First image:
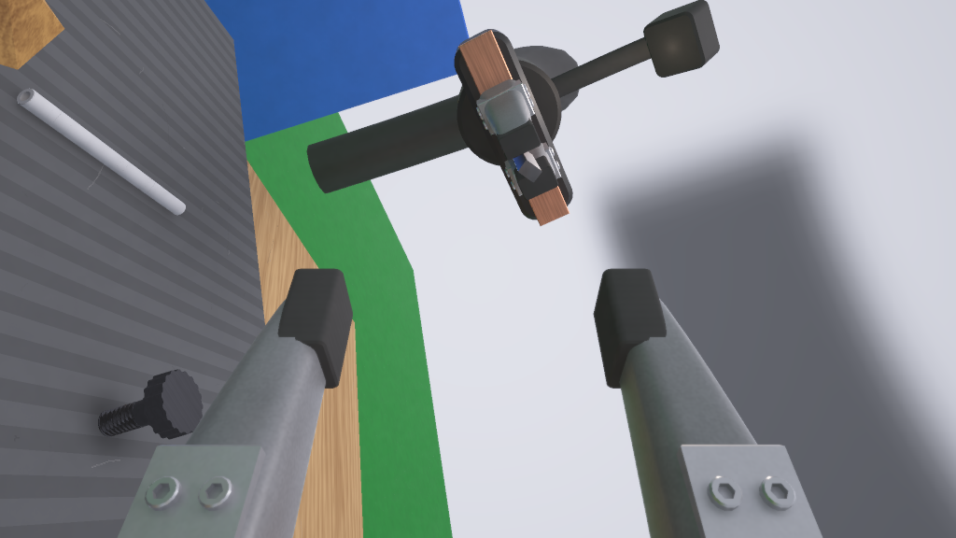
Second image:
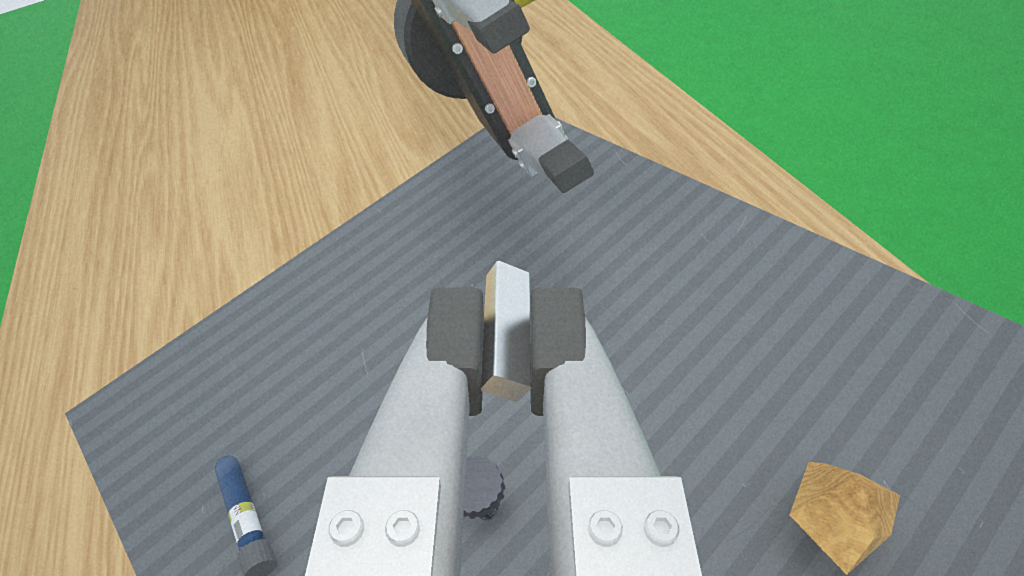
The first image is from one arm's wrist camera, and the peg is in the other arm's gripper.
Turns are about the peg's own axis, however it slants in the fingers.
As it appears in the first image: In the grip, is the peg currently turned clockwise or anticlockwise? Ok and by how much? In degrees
Anticlockwise, 29 deg

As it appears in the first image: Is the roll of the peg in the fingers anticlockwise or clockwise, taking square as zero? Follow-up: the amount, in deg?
Anticlockwise, 29 deg

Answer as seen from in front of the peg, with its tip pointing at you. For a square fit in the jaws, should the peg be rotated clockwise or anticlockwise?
Clockwise
